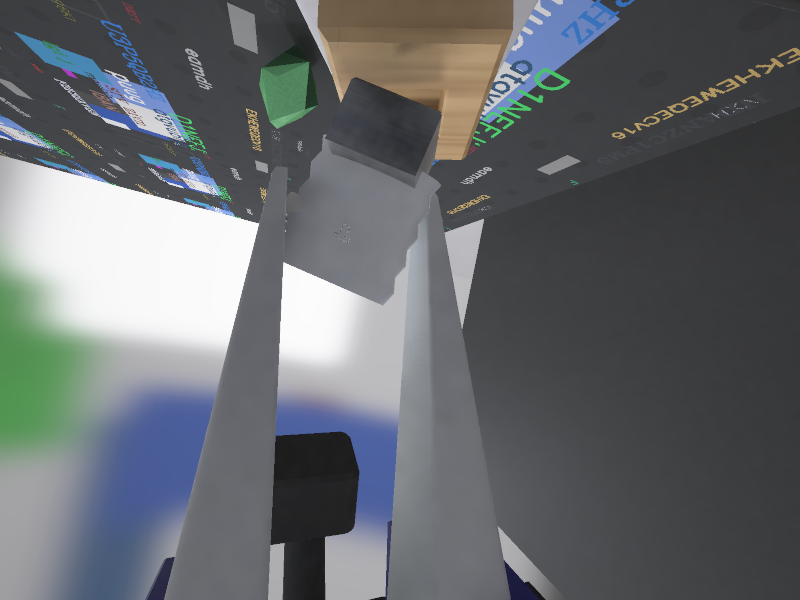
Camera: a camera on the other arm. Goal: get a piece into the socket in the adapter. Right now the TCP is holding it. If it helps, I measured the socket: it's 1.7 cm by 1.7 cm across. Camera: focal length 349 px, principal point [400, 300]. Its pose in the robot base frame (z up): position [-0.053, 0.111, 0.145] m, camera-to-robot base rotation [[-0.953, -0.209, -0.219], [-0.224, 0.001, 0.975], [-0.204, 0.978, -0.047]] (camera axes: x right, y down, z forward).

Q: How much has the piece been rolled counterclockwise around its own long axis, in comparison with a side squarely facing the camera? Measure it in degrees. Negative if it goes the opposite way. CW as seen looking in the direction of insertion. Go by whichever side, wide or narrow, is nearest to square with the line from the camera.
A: 14.1
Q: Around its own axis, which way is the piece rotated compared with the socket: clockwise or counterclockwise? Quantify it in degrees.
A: counterclockwise, 0.3°
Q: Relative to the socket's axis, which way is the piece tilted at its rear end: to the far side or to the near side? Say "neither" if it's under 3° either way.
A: neither
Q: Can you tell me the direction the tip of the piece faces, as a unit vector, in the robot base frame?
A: [-0.19, -0.06, -0.98]
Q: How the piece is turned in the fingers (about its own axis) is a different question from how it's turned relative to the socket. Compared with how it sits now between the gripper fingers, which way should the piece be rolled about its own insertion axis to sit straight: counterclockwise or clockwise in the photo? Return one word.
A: clockwise
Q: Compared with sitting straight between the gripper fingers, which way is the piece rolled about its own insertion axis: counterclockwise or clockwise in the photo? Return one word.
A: counterclockwise
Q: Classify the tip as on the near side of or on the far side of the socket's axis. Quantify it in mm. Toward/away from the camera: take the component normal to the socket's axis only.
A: near side, 14 mm
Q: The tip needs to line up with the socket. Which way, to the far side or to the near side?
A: far side
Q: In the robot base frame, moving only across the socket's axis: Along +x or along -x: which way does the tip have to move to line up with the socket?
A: -x
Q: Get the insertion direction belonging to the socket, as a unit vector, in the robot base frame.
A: [0.17, 0.04, -0.98]
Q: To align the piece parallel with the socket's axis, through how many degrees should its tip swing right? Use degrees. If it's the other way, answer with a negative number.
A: -21.8
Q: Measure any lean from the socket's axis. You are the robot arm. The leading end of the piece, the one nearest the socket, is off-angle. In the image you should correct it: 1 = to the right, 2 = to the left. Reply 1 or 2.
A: 2
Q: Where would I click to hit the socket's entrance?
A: [401, 116]
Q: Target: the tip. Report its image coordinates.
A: [399, 120]
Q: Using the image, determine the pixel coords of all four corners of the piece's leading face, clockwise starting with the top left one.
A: [356, 77], [441, 111], [434, 154], [367, 126]
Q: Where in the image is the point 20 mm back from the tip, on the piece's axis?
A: [353, 225]
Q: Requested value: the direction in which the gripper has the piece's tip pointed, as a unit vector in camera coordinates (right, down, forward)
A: [0.40, -0.92, 0.03]
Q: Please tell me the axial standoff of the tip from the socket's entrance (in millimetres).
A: 9 mm
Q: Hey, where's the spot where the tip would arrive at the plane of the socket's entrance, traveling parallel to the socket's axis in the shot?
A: [401, 70]
